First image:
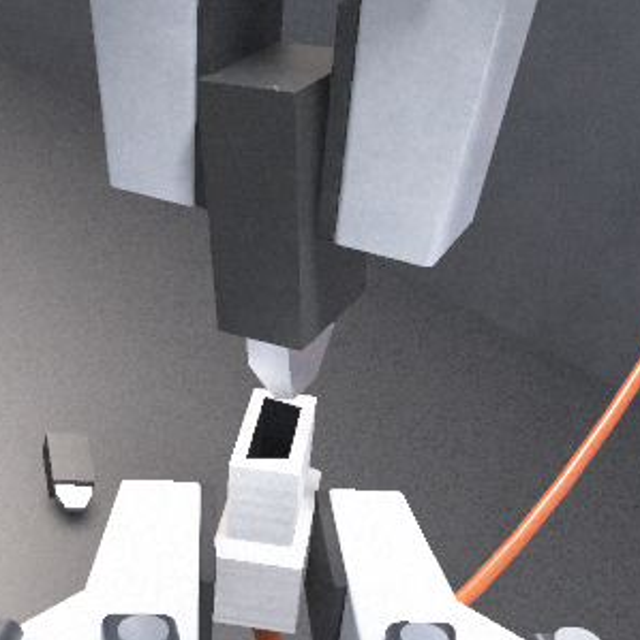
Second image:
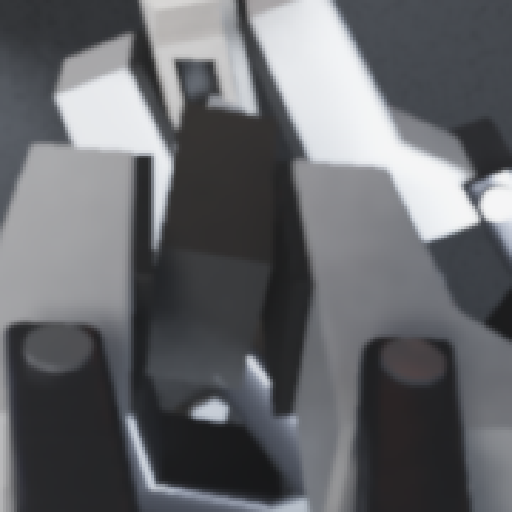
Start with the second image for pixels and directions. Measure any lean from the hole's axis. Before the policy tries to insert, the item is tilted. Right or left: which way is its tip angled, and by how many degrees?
Right, 6 degrees

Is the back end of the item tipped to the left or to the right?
left

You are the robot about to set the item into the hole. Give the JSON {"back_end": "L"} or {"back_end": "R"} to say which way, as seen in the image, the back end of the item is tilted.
{"back_end": "L"}

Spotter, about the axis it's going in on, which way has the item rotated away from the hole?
Clockwise

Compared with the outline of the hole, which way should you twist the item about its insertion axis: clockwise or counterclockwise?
Twist it counterclockwise.

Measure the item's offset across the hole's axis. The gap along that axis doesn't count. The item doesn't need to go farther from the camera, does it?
Yes, it does.

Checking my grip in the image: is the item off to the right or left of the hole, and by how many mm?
Right, 2 mm

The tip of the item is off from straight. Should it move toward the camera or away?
away

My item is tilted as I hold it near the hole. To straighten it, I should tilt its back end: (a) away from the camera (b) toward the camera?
b

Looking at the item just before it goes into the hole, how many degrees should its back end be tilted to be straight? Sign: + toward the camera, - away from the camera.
+2°
